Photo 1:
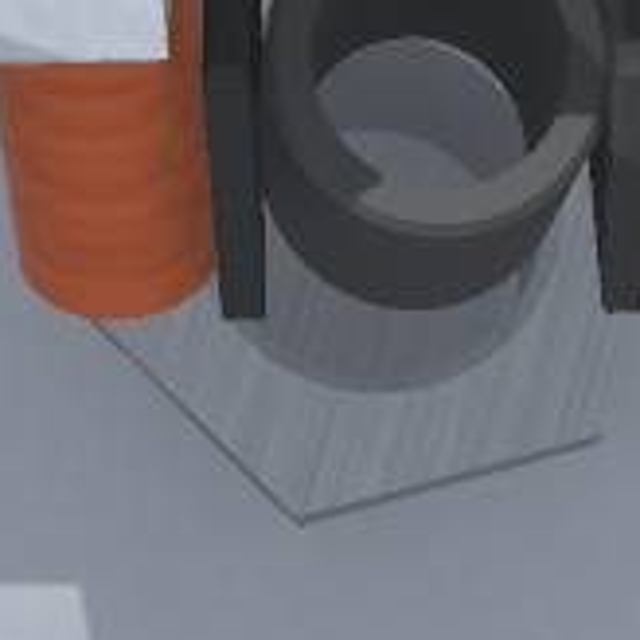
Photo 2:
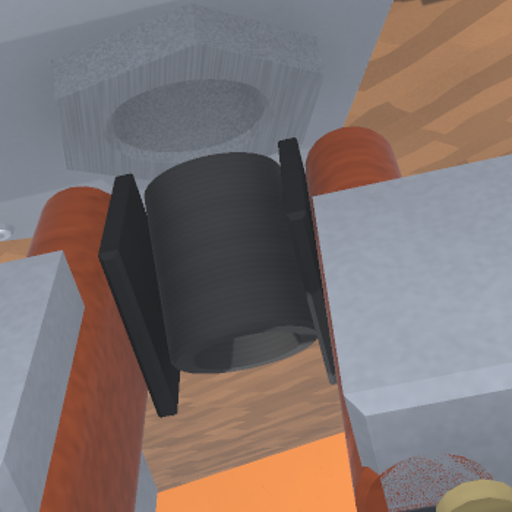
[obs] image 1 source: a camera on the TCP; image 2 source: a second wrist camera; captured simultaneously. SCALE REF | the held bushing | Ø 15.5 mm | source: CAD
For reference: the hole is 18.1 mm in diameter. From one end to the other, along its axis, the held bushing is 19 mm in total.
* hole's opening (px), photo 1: (376, 202)
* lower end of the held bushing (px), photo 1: (412, 153)
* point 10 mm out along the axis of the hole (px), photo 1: (379, 161)
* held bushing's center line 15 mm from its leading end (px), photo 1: (434, 77)
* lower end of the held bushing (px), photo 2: (213, 186)
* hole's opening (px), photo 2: (189, 124)
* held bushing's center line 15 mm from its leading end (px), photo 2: (240, 317)
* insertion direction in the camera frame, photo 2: [-0.16, -0.86, 0.49]
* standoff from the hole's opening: 8.6 mm
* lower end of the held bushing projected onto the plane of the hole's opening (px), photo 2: (202, 118)
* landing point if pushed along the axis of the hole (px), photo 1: (408, 189)
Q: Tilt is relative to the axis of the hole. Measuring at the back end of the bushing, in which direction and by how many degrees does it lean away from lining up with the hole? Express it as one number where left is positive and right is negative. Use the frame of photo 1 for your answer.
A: -2°
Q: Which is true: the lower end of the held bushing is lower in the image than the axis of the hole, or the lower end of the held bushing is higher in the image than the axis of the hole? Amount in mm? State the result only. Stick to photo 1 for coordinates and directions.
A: higher, 0.7 mm
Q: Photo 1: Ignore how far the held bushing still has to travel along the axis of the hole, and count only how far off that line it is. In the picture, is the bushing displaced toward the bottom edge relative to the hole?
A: No
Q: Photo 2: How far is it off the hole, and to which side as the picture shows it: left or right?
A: 1.5 mm to the right
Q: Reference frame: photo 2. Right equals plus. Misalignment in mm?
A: 1.5 mm
